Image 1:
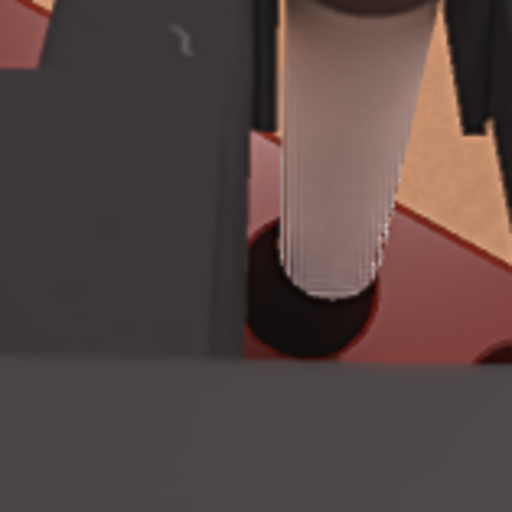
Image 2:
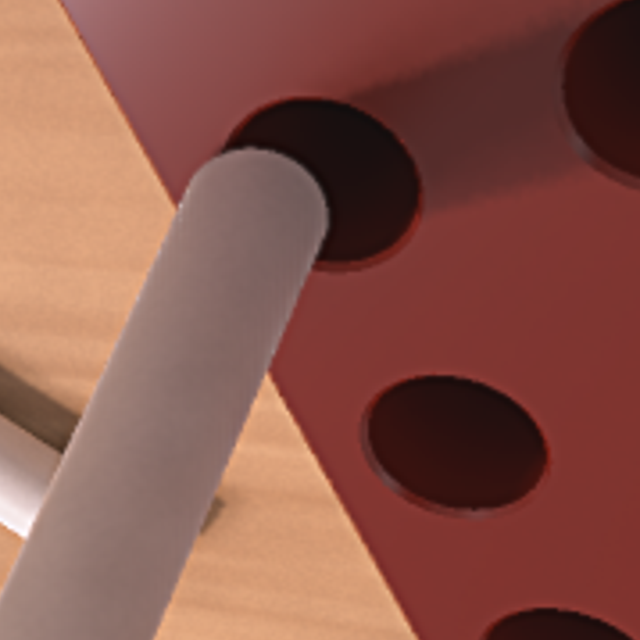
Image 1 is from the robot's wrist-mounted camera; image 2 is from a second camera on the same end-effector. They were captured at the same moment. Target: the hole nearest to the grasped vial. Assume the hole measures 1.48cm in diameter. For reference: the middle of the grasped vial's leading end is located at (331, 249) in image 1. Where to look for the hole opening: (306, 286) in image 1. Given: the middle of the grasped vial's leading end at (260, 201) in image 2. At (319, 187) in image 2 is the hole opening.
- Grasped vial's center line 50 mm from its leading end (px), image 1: (348, 104)
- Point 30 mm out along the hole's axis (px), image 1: (339, 215)
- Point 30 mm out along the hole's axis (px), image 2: (162, 464)
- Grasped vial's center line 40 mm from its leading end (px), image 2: (83, 601)
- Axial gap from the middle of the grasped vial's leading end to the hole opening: 0.6 mm
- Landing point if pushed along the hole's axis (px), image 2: (263, 196)
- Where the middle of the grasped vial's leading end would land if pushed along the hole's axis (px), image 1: (330, 250)
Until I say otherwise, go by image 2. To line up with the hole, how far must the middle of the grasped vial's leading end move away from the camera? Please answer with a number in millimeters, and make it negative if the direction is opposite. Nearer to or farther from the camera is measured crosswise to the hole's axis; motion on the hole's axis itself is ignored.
-3.3
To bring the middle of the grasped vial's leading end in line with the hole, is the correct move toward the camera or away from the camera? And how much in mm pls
Toward, 3.3 mm
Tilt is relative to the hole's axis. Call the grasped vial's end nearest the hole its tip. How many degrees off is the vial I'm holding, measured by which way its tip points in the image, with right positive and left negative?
-5°
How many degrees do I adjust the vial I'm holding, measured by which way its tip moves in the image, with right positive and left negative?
5°
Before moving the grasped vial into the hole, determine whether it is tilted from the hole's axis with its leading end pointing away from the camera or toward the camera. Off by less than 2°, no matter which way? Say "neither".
neither
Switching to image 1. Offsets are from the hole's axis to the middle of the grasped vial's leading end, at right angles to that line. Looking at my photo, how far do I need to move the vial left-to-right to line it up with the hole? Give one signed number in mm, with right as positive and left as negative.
-2.7 mm
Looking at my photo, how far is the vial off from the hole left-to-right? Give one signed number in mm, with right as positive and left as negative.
+2.7 mm
